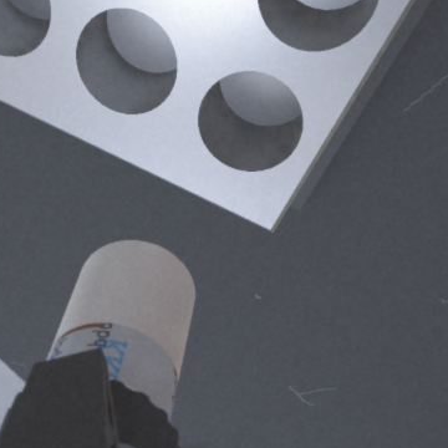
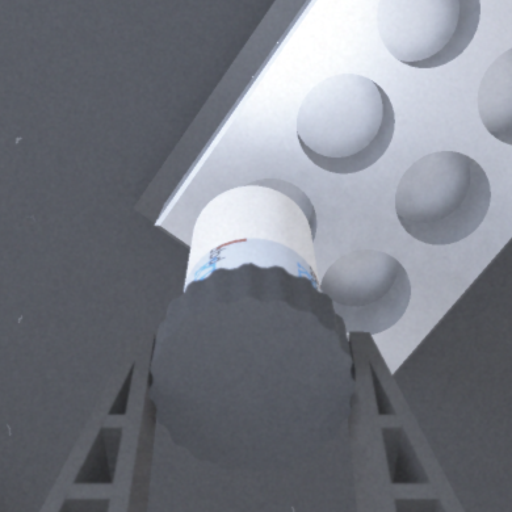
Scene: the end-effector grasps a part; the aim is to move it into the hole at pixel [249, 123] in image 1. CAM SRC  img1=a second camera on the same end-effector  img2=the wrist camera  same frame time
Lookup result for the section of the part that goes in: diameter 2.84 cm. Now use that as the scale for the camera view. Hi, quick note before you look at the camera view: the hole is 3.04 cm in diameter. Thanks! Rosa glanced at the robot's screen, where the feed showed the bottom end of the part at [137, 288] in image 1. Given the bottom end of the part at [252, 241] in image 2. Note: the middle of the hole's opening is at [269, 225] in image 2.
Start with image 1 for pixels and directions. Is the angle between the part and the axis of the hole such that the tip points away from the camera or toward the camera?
away
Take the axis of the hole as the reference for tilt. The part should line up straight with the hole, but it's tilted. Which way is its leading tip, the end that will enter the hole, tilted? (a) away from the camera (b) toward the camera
a
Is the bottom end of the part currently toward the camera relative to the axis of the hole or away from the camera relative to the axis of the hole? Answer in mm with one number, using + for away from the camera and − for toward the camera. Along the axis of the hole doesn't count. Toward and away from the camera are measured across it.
12
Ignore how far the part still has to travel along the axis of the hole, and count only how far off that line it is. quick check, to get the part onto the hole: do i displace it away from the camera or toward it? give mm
toward the camera, 12 mm
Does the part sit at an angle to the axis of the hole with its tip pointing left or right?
left
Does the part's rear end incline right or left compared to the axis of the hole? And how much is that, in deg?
right, 5.5°
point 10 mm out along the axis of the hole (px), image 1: [242, 140]
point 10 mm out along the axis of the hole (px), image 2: [270, 233]
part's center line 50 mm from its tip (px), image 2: [252, 345]
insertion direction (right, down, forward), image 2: [0.02, -0.37, 0.93]
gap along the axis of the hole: 71 mm
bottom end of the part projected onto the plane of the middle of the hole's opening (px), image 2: [255, 181]
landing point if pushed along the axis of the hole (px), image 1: [205, 145]
